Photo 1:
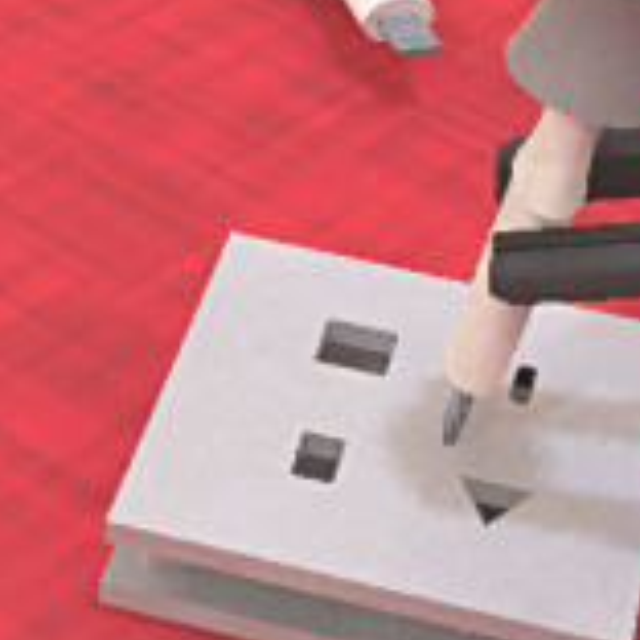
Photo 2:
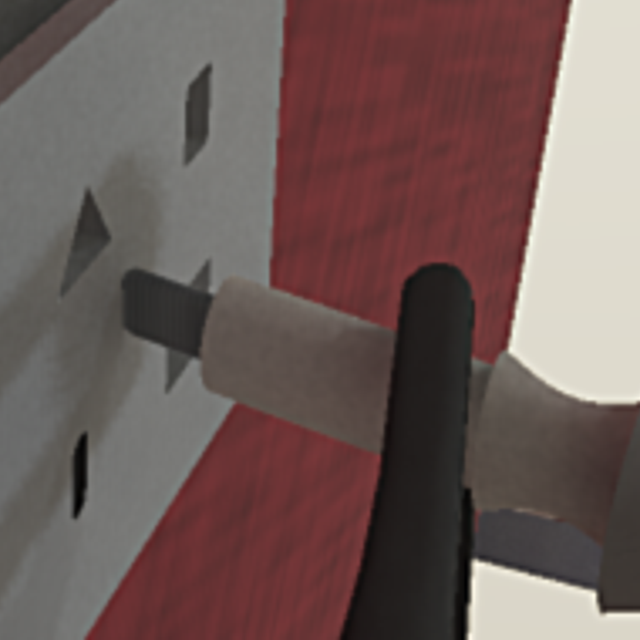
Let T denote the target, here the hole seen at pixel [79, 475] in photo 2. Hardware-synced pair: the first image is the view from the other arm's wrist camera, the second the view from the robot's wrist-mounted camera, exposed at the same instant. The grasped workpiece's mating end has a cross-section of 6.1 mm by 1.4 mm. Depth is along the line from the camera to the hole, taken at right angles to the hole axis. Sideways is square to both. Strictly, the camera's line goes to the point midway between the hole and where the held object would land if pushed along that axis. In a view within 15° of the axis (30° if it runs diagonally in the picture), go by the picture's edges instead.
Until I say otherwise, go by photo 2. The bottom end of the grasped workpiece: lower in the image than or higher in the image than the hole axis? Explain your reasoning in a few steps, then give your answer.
Tip at x=127, y=298, hole at x=79, y=475
Gap along the axis ≈ 0.3 mm
Pushed straight in, it lands at x=123, y=297
Its miss has a component of 183.5 px up in the image
Scale that way ≈ 15.12 px/mm
Offset = 183.5 / 15.12 = 12.1 mm
=> Higher

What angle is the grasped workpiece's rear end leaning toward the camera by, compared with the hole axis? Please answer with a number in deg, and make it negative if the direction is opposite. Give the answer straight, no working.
3

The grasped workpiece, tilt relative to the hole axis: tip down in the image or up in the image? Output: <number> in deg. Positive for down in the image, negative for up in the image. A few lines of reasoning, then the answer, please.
Tip at x=127, y=298
30 mm back along its center line: x=499, y=433
If it were straight, that would be at x=515, y=392
The difference has a component of 44.6 px down in the image
At about 15.55 px/mm, that's 44.6 / 15.55 = 2.9 mm
Its rear end leans asin(2.9 / 30) = 6° that way, so its tip points up in the image
=> -6

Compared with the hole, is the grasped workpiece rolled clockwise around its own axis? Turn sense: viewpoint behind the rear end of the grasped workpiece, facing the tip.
No
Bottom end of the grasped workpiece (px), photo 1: x=448, y=430
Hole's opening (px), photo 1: x=523, y=384
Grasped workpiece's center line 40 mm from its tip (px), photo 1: x=591, y=74
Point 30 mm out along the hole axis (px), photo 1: x=597, y=126
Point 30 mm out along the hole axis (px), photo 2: x=475, y=580
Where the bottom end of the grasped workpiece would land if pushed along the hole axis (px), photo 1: x=448, y=432

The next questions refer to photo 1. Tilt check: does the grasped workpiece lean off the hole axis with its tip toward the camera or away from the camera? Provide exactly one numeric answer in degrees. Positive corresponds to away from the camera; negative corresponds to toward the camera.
-2

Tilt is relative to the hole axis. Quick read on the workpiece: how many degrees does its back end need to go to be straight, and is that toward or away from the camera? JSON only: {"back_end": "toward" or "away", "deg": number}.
{"back_end": "toward", "deg": 2}
